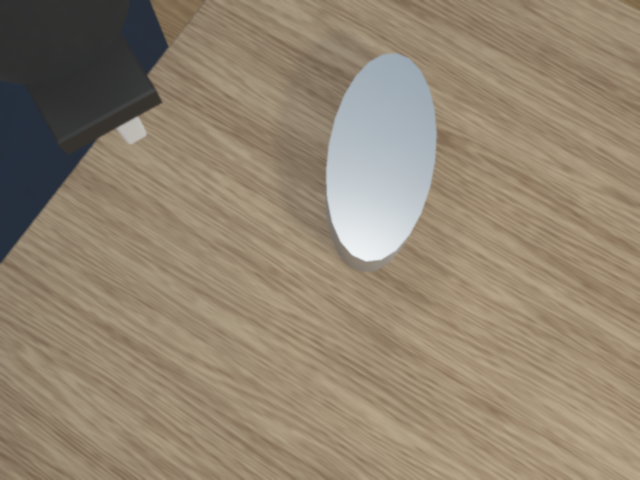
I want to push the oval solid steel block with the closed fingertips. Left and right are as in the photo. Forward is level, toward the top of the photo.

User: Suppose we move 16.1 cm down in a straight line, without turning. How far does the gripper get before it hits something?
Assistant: All the way
